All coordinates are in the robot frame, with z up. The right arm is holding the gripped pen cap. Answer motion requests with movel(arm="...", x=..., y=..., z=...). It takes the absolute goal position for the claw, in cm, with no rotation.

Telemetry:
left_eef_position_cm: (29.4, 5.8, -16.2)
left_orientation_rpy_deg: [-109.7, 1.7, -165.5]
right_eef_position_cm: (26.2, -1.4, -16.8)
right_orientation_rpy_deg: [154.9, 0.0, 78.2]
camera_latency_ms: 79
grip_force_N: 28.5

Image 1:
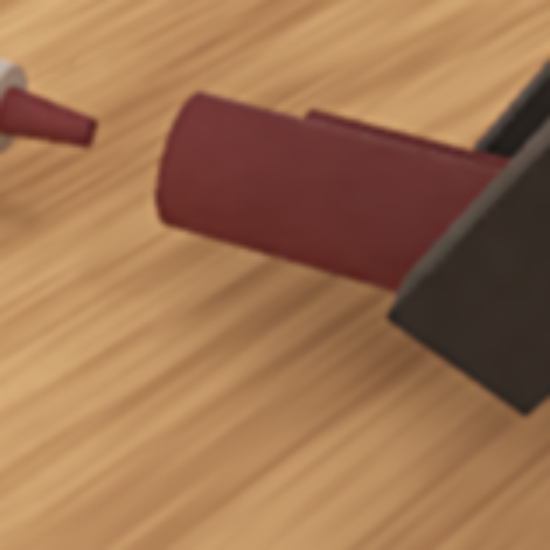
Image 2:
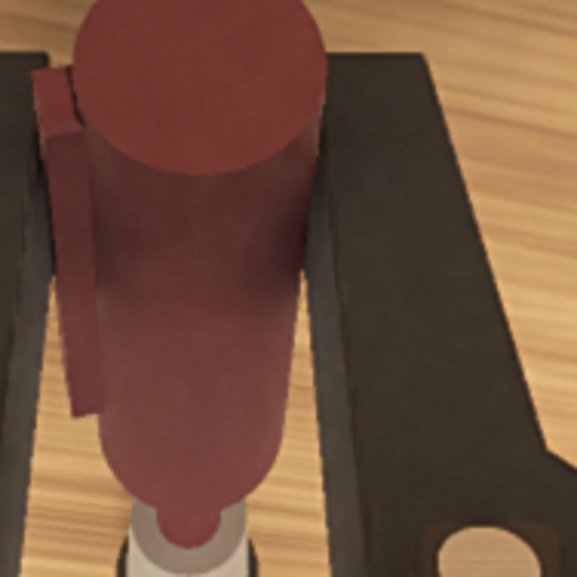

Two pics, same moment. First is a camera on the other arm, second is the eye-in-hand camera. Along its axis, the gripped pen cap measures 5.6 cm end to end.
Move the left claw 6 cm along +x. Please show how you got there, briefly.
Now at (29.4, 5.8, -16.2)
Move by (6.0, 0.0, 0.0)
x: 29.4 + 6.0 = 35.4
y: 5.8 + 0.0 = 5.8
z: -16.2 + 0.0 = -16.2
Answer: movel(arm="left", x=35.4, y=5.8, z=-16.2)
